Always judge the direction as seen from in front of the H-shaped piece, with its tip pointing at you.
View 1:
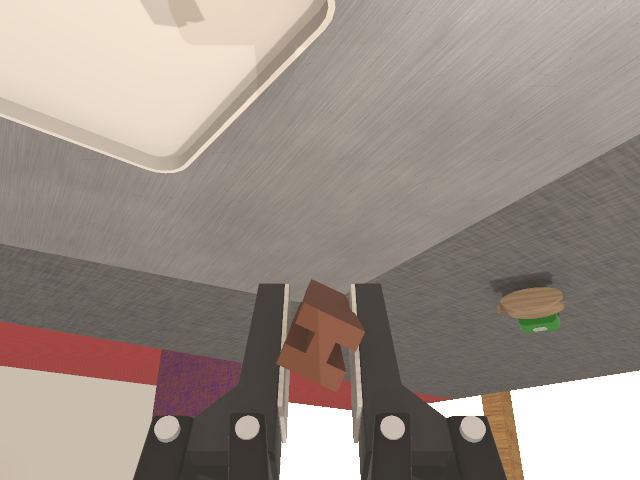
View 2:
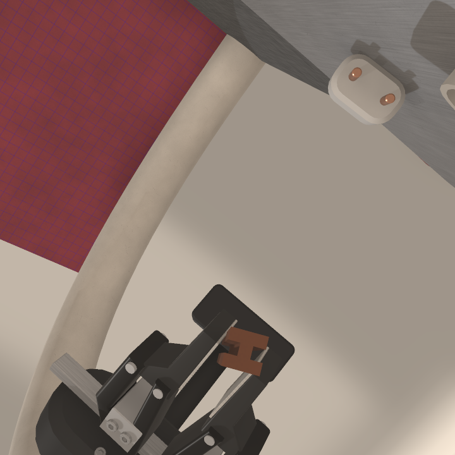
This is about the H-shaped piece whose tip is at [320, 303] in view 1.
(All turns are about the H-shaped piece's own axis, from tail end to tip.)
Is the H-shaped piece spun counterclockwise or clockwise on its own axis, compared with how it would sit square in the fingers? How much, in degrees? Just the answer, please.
25.1° counterclockwise
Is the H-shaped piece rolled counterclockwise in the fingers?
Yes
